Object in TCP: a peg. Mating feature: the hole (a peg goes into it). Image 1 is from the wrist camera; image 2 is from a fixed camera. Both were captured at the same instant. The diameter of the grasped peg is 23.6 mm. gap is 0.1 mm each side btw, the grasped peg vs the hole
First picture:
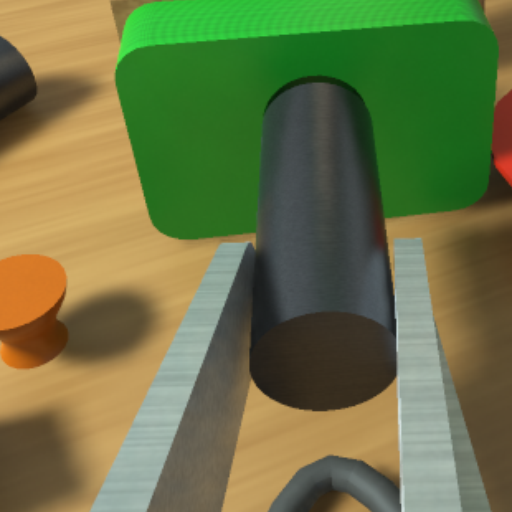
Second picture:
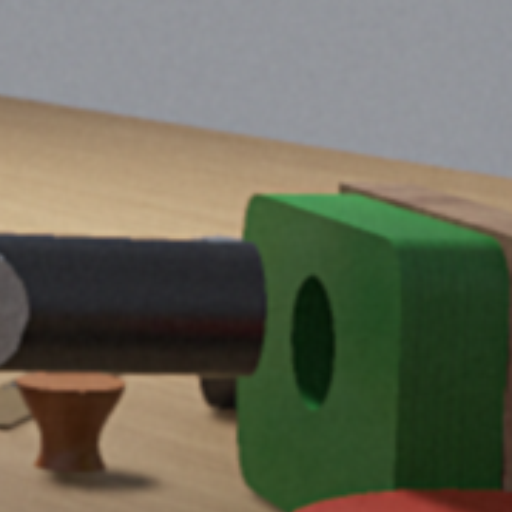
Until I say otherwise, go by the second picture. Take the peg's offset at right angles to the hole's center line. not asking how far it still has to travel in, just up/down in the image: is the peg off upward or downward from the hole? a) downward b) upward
b
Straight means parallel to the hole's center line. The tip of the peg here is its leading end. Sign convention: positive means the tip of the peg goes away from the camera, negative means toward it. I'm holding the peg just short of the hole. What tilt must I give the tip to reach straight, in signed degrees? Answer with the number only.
3
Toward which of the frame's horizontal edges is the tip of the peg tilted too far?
Toward the bottom edge
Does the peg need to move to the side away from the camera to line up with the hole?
Yes
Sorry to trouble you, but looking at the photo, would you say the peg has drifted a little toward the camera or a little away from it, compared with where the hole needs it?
toward
